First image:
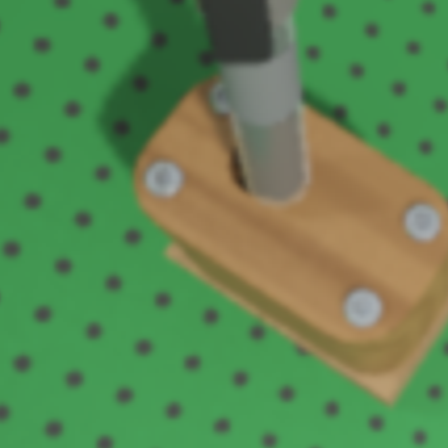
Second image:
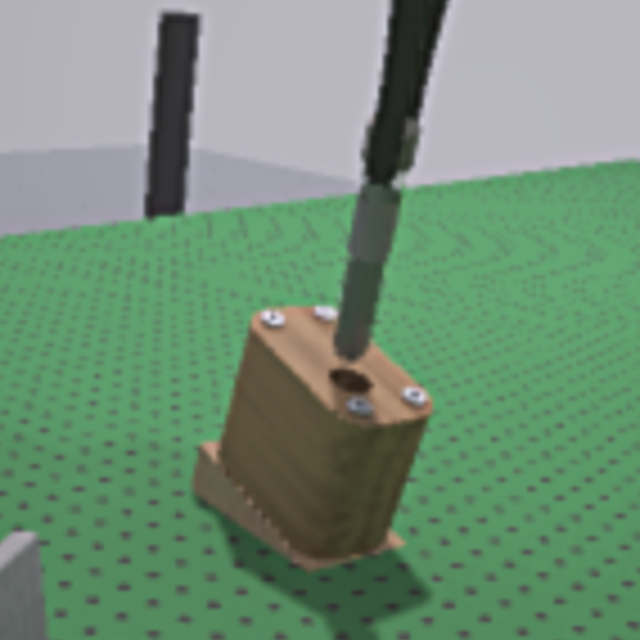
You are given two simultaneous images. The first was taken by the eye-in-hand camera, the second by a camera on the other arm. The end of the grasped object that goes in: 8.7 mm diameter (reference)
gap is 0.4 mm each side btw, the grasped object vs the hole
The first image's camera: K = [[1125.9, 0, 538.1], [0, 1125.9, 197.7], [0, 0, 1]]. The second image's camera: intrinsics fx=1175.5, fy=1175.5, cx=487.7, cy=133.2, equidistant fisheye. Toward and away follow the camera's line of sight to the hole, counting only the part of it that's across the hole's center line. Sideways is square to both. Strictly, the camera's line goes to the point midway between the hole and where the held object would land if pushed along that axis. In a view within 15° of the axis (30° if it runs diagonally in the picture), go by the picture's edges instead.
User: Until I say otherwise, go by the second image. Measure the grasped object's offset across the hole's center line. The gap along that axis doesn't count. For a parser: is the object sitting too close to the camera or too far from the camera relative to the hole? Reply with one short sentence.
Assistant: It is too far from the camera.
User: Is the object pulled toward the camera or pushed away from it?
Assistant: pushed
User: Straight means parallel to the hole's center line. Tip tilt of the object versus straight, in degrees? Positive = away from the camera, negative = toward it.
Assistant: +7.1°
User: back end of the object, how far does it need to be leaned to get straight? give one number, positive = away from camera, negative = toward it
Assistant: +7.1°
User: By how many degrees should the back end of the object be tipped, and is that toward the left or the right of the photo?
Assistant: 5.0°, toward the right.
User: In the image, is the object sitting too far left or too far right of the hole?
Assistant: Left
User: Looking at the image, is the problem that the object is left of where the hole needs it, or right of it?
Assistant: It's left of it.
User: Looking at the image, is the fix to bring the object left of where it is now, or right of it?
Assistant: The fix is to bring it right.
